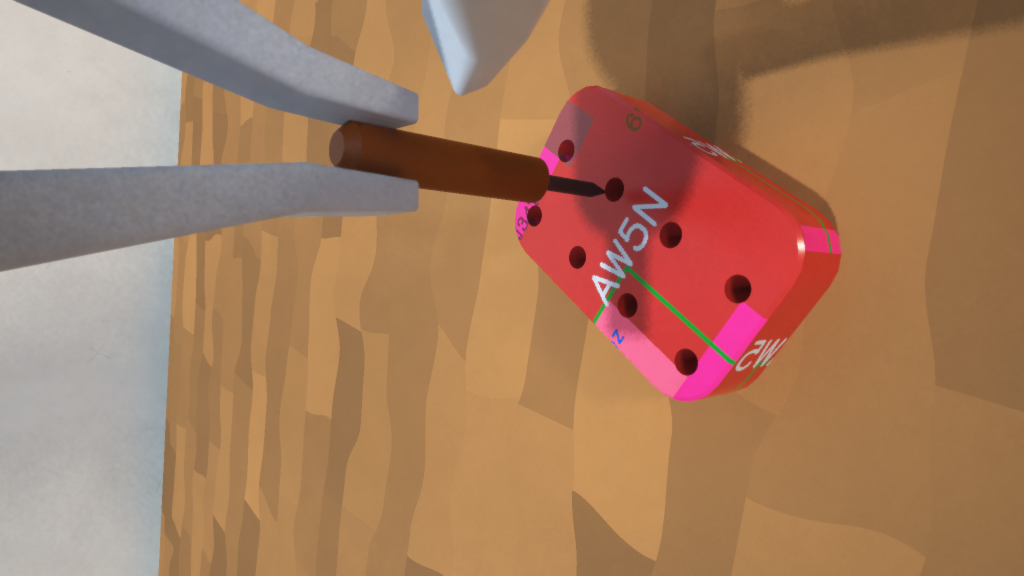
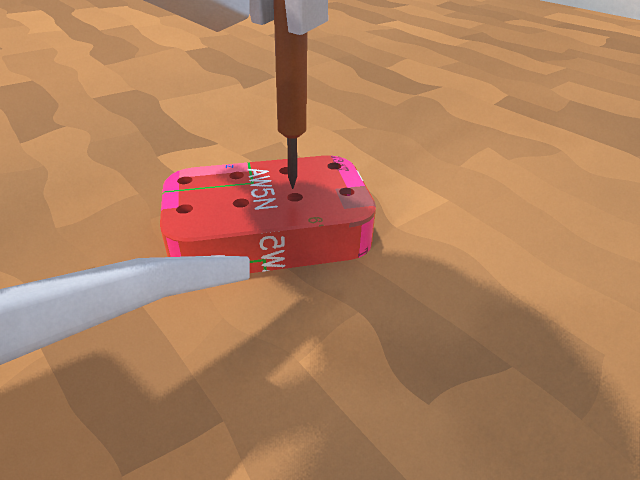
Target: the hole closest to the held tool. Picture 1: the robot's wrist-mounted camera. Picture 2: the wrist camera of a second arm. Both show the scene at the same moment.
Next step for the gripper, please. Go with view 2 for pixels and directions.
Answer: It's lined up and straight, so push it straight in.
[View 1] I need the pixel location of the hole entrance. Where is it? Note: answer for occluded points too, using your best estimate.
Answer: [614, 189]
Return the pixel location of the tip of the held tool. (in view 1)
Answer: [605, 192]
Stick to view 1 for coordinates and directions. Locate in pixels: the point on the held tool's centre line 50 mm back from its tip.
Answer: [425, 162]
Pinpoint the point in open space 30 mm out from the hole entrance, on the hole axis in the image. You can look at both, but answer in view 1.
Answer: [521, 174]
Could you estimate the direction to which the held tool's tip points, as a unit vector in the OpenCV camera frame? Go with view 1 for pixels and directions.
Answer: [0.75, 0.01, 0.66]
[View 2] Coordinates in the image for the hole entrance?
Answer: [294, 197]
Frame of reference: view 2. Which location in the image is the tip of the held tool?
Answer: [292, 188]
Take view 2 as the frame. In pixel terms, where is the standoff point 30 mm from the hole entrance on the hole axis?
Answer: [293, 120]
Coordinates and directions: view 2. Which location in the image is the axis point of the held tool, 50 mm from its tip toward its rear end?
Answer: [291, 45]
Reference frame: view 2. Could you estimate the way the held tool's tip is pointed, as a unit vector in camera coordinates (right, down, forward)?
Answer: [-0.03, 0.79, 0.62]
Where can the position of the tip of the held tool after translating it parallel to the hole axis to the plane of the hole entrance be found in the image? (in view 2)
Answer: [292, 196]
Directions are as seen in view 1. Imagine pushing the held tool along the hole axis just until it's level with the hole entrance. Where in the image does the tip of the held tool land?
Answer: [614, 193]
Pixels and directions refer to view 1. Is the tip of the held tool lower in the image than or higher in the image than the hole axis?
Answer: lower
